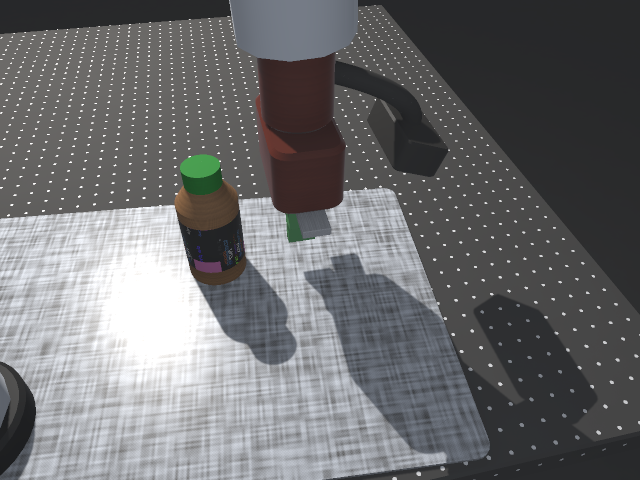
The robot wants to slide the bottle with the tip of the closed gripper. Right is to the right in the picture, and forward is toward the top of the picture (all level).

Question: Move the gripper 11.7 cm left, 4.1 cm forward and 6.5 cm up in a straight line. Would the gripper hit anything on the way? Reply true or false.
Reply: true
